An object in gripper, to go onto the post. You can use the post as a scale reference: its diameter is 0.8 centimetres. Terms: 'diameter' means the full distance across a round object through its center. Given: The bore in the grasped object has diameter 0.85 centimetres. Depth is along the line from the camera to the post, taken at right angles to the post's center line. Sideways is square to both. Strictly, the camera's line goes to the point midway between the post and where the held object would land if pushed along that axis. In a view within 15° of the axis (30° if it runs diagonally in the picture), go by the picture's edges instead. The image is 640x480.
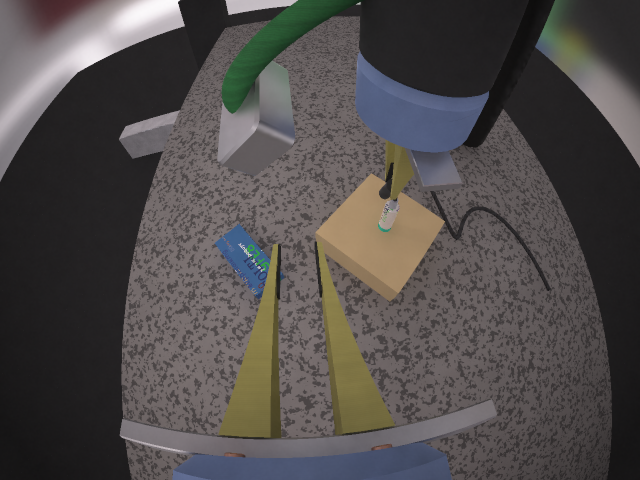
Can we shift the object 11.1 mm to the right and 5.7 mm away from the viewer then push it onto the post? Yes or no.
No. Tilt the object's top 9° to the left and 22° away from the viewer, pivoting on its lower end. Then make that move, and guide it straight on.
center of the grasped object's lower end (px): [384, 193]
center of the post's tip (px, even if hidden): [396, 195]
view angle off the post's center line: 39°
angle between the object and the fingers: 19°
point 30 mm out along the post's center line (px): [404, 175]
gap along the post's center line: 4.1 mm
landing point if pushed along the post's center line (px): [383, 196]
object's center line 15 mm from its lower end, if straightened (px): [387, 183]
